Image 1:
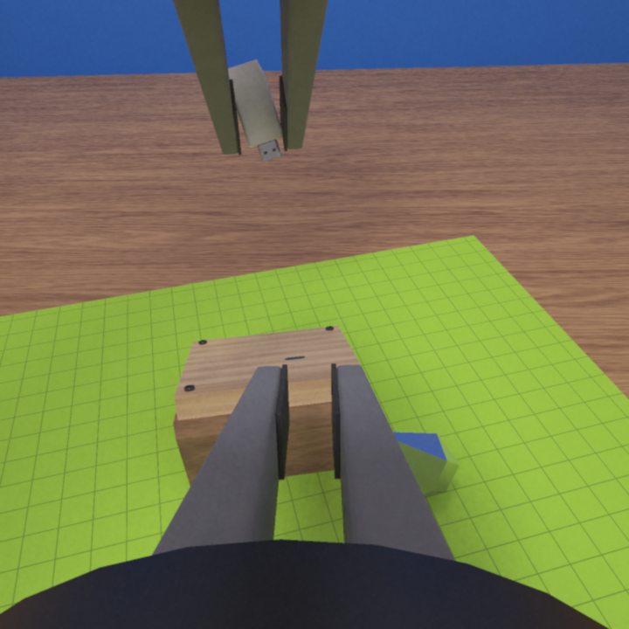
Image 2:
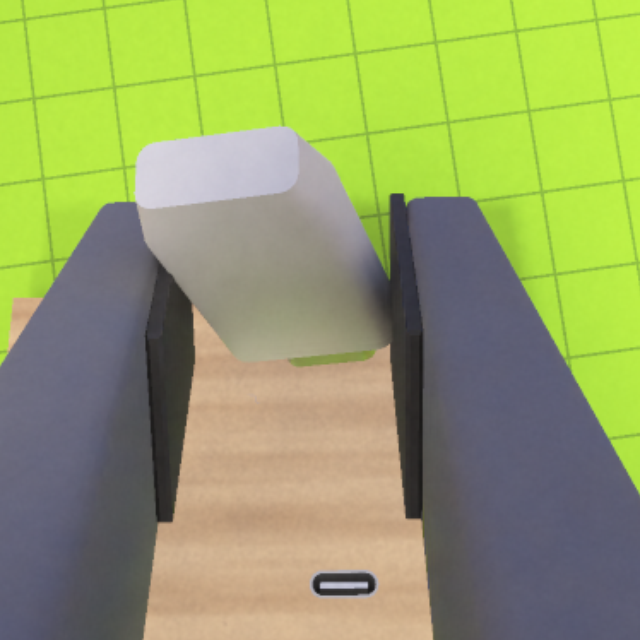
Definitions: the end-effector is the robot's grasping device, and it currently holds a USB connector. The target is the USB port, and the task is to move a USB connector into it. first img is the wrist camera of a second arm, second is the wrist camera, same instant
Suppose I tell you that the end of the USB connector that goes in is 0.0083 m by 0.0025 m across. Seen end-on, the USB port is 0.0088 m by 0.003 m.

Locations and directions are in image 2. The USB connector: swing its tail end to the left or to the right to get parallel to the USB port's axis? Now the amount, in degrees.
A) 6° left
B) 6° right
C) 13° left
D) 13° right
D
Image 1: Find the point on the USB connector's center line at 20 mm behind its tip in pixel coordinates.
[256, 109]
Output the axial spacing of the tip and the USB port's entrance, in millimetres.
85.8
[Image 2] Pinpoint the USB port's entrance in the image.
[344, 584]
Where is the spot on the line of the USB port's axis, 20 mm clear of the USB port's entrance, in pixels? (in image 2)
[344, 544]
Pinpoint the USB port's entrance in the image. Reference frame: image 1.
[295, 358]
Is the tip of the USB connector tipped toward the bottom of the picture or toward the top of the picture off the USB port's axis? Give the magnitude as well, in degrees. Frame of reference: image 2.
1° up
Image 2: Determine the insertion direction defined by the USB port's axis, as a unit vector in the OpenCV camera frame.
[0.02, 0.53, 0.85]
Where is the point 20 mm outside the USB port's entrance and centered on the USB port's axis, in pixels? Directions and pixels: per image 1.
[290, 315]
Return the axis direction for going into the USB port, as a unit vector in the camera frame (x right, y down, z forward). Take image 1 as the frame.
[0.08, 0.96, 0.27]
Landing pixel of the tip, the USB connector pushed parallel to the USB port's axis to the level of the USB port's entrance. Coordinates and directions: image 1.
[291, 358]
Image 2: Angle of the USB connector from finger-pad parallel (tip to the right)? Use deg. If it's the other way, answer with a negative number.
13
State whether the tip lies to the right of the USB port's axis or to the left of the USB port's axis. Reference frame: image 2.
left
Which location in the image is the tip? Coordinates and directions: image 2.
[332, 351]
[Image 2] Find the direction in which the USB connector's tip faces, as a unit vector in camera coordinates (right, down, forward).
[0.24, 0.51, 0.83]
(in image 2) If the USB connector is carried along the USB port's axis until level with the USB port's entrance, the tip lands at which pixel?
[333, 586]
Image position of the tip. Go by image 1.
[272, 159]
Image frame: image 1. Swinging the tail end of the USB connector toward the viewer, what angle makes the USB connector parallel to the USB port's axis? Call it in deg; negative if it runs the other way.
-1
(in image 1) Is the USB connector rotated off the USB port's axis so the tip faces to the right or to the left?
right
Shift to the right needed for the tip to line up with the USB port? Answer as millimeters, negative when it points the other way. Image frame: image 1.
1.4
